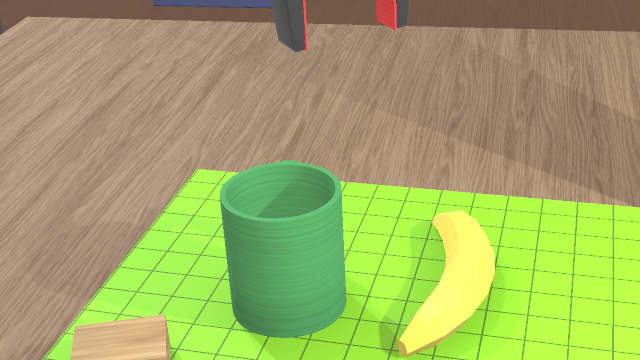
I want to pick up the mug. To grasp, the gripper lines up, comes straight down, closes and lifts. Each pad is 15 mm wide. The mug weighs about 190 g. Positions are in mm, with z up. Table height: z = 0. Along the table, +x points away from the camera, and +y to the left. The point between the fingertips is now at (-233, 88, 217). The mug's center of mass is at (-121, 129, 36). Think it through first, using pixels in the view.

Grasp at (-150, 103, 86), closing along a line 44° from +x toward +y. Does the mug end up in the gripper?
Open fingertips: (298, 190) and (349, 214)
Their height above the table: 86 mm
Way in: clear.
Between the pads: nothing. They close 3 mm short of it.
Answer: No.
